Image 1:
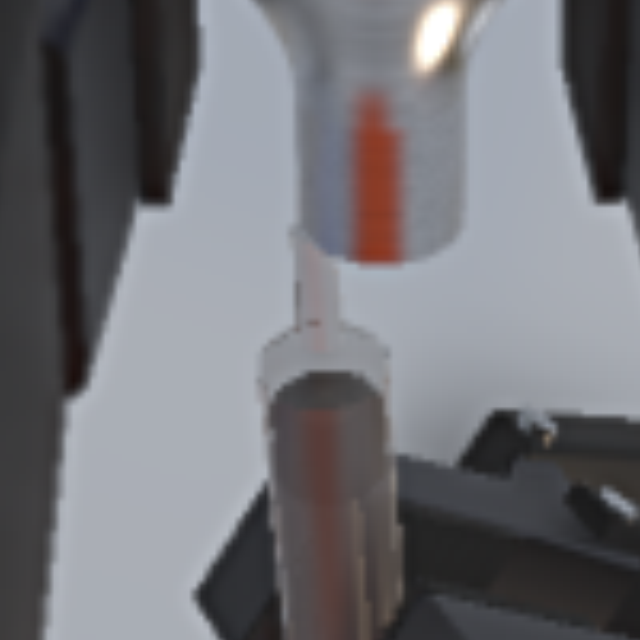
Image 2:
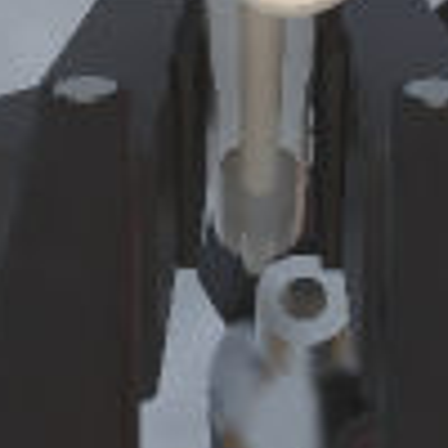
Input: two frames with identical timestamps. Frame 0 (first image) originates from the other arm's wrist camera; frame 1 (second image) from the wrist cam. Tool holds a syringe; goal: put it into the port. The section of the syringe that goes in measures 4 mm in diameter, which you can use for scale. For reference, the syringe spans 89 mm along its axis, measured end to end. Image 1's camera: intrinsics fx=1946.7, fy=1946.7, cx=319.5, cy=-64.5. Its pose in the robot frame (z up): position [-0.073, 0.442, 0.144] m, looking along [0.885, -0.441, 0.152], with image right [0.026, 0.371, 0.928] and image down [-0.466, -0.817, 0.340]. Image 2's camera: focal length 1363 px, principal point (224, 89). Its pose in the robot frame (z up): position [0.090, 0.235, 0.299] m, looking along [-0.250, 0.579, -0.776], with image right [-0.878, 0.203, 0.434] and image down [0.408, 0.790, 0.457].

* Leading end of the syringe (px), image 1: (312, 229)
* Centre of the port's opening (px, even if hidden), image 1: (381, 214)
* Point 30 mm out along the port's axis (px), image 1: (384, 510)
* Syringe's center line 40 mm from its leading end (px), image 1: (341, 592)
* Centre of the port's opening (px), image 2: (304, 298)
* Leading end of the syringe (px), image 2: (257, 264)
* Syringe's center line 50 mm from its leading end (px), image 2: (261, 59)
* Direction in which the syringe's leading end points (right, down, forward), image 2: [0.01, 0.51, 0.86]
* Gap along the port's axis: 4.3 mm
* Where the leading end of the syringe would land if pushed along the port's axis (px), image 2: (257, 278)
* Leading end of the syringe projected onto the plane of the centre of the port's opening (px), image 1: (310, 184)
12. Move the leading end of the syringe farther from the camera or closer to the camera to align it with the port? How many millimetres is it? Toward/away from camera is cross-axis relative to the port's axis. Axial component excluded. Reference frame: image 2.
Closer, 2.5 mm
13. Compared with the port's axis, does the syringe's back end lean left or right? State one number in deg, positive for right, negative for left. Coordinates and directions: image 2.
0
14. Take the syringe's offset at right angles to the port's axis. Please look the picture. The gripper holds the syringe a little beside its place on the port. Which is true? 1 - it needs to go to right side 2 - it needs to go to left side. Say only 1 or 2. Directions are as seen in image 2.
1
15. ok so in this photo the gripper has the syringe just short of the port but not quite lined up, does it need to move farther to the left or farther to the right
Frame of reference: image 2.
farther to the right
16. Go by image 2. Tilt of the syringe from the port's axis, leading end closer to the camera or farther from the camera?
Farther
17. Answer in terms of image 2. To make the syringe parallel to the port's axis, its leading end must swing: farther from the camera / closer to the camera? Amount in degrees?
Closer, 2°
